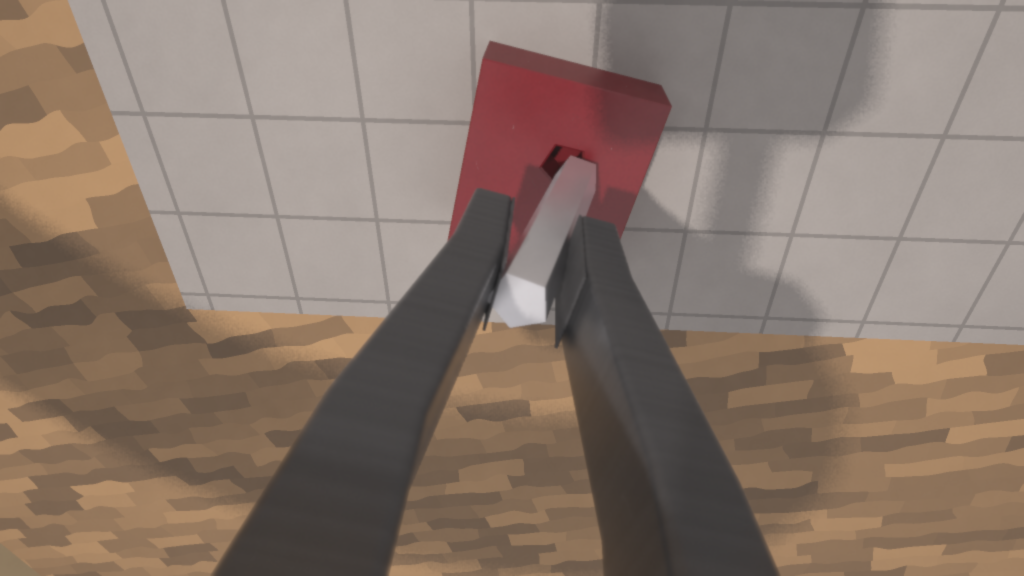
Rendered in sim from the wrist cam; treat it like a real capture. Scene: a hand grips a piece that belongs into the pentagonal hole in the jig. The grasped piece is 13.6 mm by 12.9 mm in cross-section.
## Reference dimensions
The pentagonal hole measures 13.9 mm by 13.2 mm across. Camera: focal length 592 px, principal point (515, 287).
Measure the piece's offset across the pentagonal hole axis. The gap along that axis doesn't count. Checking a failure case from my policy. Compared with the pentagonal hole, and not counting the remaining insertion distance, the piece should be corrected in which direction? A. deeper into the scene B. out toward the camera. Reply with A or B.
B
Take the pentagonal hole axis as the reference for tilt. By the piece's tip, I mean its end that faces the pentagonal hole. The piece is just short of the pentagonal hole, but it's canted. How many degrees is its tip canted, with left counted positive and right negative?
-11°
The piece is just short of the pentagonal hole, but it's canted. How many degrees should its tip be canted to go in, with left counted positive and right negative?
+11°
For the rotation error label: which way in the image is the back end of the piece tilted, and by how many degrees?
Left, 11°
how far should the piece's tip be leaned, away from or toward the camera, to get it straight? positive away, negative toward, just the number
-4°
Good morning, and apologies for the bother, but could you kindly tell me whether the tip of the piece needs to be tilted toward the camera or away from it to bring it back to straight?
Toward
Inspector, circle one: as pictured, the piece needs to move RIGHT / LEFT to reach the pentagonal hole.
Left
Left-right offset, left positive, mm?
-4 mm
